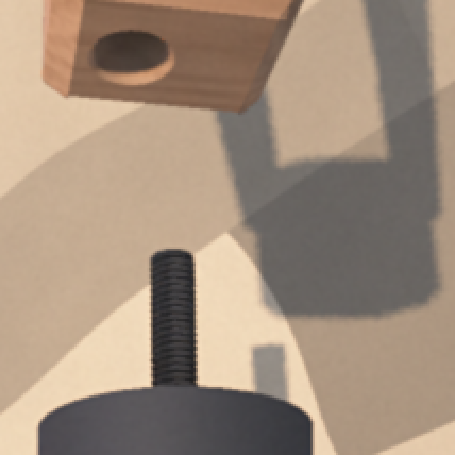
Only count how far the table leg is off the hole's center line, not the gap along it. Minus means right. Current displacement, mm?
-4.1 mm
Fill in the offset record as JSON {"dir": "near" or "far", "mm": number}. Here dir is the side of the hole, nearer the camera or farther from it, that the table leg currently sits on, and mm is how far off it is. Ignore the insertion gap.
{"dir": "far", "mm": 40.6}
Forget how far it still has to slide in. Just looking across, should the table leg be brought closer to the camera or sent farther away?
closer
